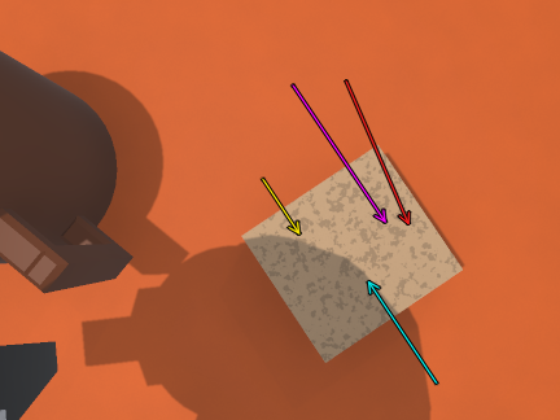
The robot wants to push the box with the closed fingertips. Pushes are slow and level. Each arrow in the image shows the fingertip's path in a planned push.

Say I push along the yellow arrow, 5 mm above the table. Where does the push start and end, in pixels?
From [262, 179] to [298, 233]

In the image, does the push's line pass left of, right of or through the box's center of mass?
Left of it

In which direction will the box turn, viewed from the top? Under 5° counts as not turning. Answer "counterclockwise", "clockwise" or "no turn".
counterclockwise
